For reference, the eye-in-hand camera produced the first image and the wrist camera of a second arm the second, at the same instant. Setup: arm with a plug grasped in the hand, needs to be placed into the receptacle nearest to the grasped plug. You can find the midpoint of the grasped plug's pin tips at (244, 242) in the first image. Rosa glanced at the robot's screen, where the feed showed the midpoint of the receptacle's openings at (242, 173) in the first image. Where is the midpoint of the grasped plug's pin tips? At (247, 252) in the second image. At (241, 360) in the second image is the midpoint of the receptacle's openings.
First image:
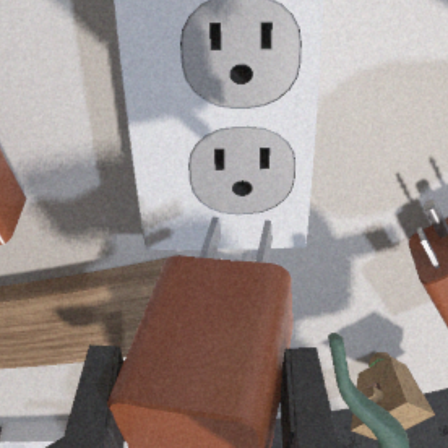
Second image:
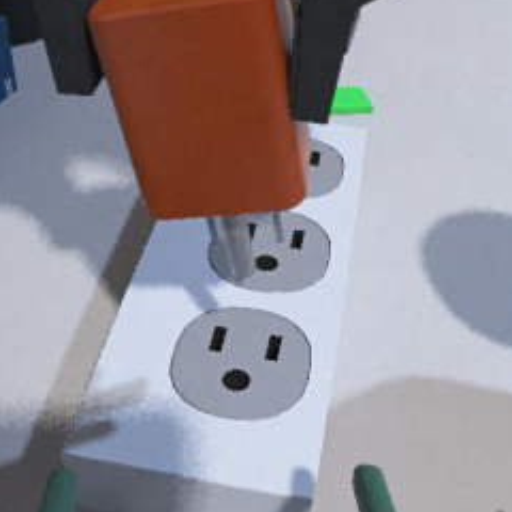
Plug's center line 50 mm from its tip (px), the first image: (196, 417)
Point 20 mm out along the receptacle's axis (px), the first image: (243, 221)
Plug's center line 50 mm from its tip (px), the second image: (195, 12)
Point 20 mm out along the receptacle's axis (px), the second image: (244, 294)
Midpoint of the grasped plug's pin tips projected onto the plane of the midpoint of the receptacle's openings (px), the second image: (242, 353)
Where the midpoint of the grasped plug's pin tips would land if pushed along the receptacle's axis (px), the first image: (242, 167)
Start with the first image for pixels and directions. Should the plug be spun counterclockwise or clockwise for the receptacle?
Clockwise
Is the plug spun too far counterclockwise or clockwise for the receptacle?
Counterclockwise
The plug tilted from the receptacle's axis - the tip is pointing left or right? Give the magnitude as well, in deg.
Right, 12°
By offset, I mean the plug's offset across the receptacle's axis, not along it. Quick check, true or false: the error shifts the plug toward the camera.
True
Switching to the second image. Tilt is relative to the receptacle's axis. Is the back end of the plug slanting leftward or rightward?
It slants leftward.
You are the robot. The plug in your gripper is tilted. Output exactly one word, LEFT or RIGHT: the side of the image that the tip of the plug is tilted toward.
RIGHT
